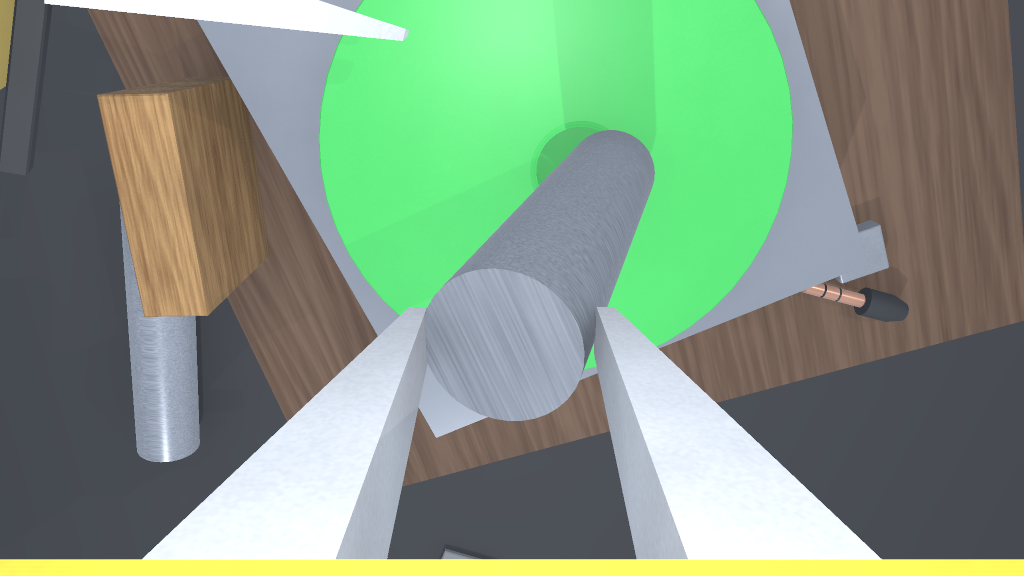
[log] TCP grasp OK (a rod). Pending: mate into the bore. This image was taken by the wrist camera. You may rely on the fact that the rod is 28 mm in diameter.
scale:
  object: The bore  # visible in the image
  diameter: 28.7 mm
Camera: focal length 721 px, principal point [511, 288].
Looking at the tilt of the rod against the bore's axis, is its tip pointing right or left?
Right
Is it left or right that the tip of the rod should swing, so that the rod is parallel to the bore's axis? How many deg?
15° left
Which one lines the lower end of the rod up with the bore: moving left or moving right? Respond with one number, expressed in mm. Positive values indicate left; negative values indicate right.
9.5
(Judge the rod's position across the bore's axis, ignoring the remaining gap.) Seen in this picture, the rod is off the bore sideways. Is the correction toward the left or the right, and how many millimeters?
Toward the left, 9.5 mm
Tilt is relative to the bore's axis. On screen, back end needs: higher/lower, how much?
Higher, 2°
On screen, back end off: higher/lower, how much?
Lower, 2°
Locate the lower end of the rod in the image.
[610, 173]
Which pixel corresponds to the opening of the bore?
[579, 171]
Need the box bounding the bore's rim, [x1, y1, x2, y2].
[536, 127, 623, 213]
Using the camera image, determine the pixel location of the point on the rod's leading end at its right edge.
[654, 176]
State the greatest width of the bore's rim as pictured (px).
88
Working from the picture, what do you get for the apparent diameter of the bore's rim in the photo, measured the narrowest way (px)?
84
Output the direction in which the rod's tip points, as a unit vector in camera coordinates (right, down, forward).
[0.27, -0.37, 0.89]
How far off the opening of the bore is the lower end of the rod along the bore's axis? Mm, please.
Can't tell exactly when looking along the axis: probably 0 to 11 mm. A look from the side would help.
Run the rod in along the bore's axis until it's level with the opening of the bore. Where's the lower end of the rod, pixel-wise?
[608, 170]
